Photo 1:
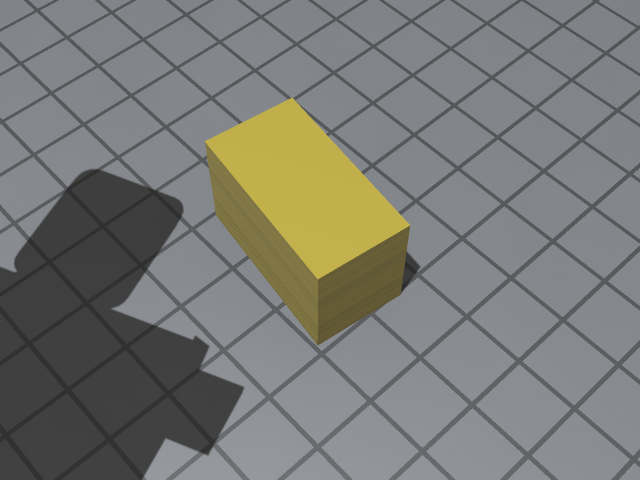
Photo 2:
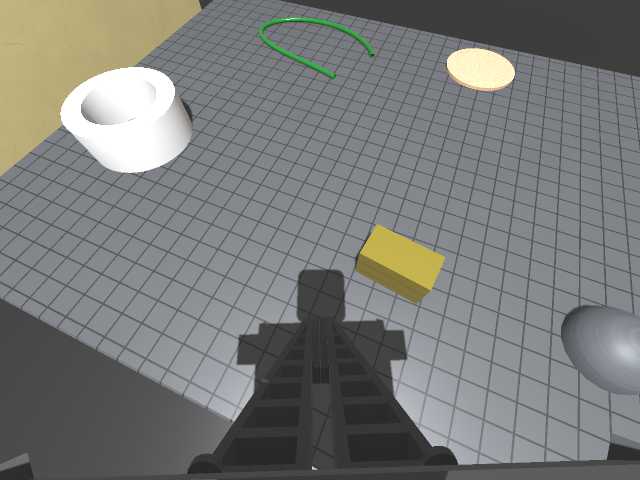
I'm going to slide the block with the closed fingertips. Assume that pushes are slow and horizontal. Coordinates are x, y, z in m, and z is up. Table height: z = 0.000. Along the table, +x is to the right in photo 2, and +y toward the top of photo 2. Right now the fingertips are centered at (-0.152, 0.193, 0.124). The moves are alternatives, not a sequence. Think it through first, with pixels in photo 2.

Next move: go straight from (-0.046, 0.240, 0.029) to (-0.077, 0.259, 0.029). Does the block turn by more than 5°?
Center of mass: (396, 264)
Path: (456, 288) to (412, 265)
The line of the push goes through the center of mass.
That leaves almost no lever to turn it.
Answer: No.

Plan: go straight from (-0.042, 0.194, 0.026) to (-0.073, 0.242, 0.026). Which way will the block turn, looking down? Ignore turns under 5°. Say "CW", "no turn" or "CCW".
Center of mass: (396, 264)
Path: (474, 351) to (420, 287)
Looking along the push, its line passes 0.001 m left of the center of mass.
That leaves almost no lever to turn it.
Answer: no turn

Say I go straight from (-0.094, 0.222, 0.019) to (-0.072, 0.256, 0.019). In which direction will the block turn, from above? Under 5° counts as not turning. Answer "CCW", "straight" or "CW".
Center of mass: (396, 264)
Path: (395, 314) to (415, 273)
Looking along the push, its line passes 0.017 m right of the center of mass.
Pushing on the right turns it counterclockwise.
Answer: CCW
